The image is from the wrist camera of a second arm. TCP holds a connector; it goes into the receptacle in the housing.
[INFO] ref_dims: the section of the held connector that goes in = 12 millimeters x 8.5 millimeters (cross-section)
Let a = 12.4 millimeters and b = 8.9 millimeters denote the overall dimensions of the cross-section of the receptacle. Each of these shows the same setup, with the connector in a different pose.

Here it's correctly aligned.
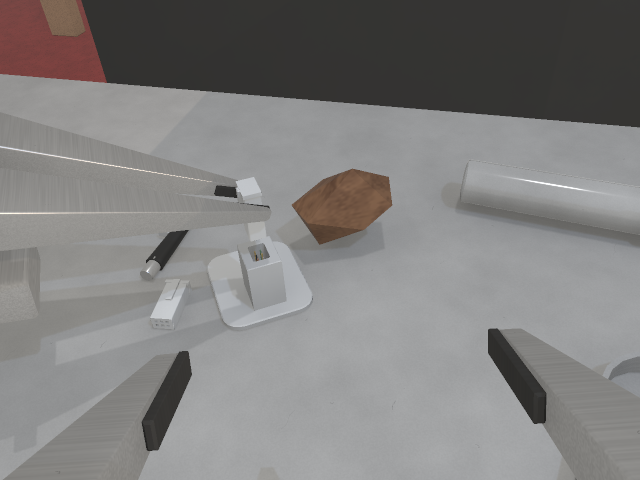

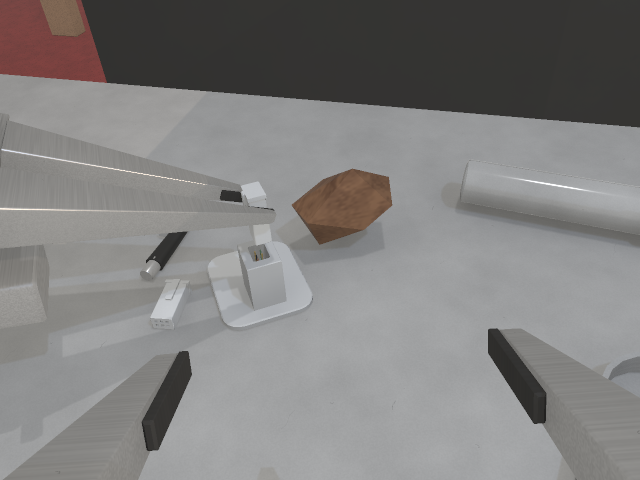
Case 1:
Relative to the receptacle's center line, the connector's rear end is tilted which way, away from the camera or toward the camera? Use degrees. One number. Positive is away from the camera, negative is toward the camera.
+4
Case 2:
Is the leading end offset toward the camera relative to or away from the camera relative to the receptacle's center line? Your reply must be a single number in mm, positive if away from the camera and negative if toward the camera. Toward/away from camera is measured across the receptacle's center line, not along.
0
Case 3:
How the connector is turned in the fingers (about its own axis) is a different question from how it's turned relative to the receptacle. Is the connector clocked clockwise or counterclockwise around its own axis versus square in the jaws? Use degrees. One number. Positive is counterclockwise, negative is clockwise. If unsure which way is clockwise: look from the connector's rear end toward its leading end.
0
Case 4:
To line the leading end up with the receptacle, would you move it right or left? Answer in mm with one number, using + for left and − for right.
+2
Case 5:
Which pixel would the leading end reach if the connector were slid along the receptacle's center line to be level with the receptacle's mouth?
(263, 251)
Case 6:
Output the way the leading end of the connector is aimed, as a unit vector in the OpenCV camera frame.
[0.07, 0.80, 0.60]

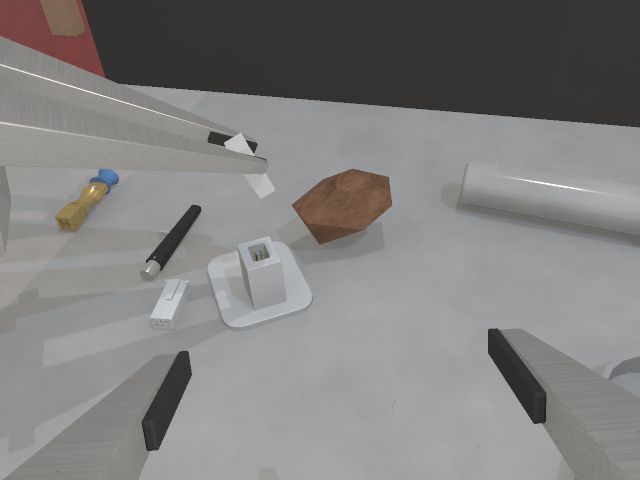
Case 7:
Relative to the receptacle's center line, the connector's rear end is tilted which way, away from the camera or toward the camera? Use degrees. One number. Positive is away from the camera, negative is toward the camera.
-4
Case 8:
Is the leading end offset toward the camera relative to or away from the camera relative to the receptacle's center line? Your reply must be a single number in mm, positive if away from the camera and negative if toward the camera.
+1
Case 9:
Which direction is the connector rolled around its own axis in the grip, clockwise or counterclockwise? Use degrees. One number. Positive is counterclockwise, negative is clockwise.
0
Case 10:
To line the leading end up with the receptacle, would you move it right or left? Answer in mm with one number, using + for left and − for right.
+7
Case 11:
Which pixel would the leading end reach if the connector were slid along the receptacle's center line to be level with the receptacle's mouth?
(272, 248)
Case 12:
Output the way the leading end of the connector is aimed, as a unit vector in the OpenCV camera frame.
[0.38, 0.62, 0.69]

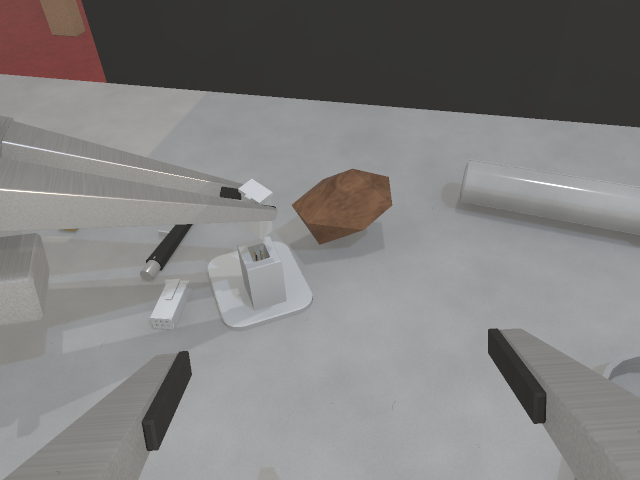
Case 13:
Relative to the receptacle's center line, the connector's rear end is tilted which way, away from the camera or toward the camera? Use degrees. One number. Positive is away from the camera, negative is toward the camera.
-11
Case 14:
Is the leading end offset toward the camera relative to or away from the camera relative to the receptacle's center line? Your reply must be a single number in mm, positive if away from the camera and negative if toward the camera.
+3
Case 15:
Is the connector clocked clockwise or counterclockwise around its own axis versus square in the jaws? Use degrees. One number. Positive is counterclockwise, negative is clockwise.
+30
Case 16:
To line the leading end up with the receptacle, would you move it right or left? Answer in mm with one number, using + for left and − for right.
+2
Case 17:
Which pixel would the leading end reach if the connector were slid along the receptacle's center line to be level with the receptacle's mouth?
(261, 247)
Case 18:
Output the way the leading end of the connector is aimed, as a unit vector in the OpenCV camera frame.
[-0.03, 0.63, 0.78]

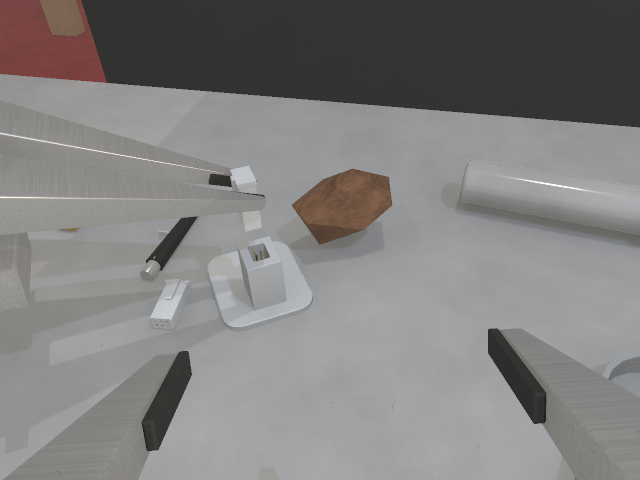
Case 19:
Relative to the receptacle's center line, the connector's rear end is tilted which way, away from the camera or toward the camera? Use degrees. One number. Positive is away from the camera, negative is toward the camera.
0
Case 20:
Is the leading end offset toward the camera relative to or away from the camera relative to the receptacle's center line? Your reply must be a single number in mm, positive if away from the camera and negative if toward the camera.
0
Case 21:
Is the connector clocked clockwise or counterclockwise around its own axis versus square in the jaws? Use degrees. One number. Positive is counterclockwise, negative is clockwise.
0
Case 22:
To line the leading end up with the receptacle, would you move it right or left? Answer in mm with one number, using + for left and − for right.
-2
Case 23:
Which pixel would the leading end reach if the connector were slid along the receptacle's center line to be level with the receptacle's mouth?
(255, 253)
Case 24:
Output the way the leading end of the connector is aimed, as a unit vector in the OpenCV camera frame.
[0.05, 0.76, 0.65]

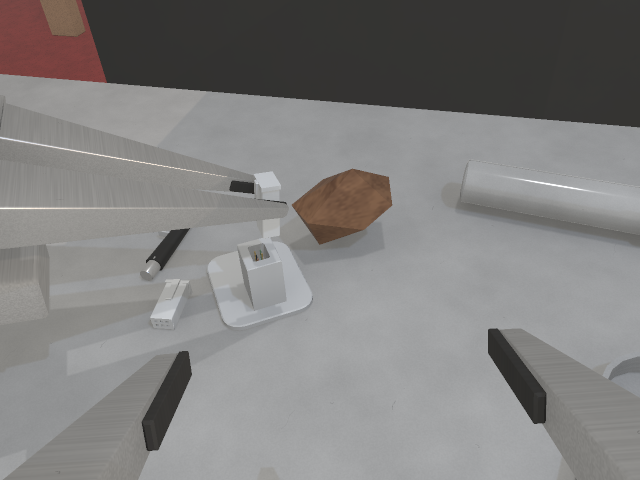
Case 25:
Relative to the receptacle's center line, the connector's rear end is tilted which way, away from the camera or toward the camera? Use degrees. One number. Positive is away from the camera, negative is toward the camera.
+4
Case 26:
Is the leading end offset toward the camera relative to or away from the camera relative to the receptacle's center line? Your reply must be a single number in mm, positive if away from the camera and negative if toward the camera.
-9
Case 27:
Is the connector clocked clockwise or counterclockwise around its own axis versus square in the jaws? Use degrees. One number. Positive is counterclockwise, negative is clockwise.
0
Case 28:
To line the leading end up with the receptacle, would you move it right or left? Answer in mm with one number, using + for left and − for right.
+6
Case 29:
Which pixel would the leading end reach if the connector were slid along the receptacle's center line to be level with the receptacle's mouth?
(272, 261)
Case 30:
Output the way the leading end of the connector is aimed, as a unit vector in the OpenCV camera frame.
[-0.03, 0.81, 0.58]
